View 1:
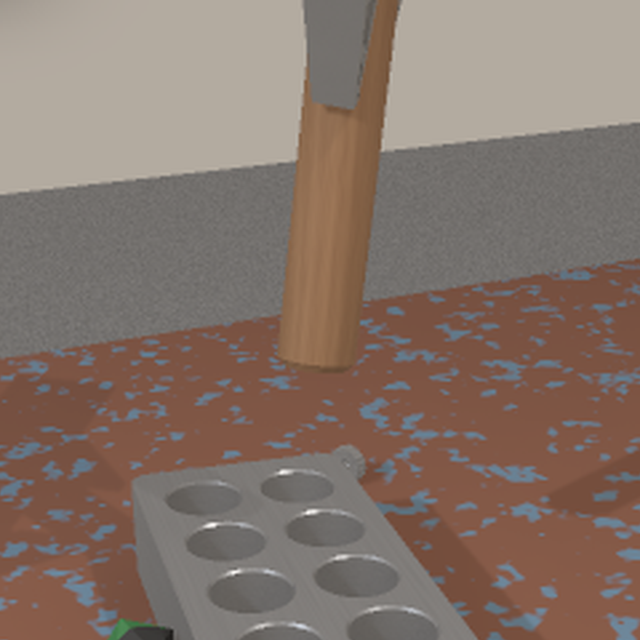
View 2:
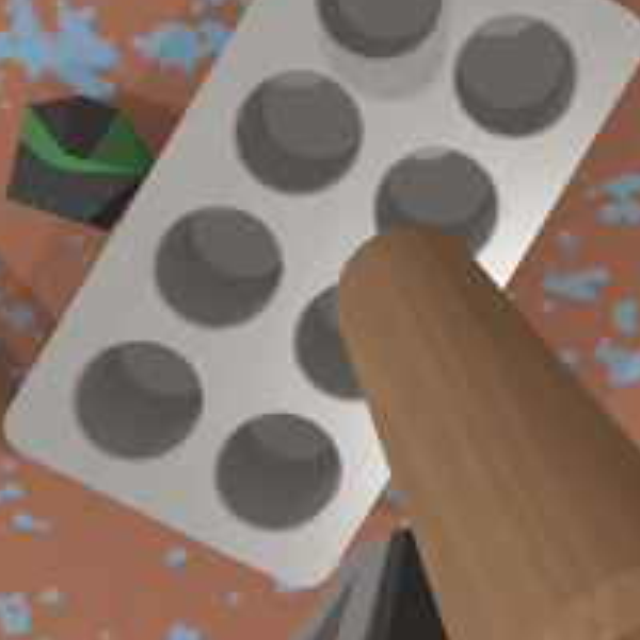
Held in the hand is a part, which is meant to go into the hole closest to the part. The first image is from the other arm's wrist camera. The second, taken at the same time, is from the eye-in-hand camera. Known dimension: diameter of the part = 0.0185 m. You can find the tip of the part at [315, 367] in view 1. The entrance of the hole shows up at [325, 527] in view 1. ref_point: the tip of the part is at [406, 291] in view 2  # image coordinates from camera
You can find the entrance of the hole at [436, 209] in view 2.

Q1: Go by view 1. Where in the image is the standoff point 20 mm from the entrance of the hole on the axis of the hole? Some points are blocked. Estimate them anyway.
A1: [325, 455]
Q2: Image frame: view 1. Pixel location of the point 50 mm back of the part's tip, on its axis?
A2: [339, 144]
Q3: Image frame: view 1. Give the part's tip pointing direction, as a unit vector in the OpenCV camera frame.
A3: [-0.10, 0.94, 0.34]
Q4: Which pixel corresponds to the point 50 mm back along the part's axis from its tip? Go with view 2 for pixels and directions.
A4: [498, 450]
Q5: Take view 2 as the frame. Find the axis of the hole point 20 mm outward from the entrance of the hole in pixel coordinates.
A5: [432, 247]
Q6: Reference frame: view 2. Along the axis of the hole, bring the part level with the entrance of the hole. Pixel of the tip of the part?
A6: [420, 202]
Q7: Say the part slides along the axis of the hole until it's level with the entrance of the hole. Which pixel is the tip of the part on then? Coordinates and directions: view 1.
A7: [314, 529]
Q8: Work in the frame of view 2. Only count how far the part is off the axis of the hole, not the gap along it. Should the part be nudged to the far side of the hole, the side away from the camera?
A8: Yes
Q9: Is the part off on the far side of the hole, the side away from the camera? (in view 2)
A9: No
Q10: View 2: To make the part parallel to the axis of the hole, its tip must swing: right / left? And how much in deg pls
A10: right, 12°
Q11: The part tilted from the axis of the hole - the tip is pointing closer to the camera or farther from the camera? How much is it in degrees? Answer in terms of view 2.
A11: farther, 5°
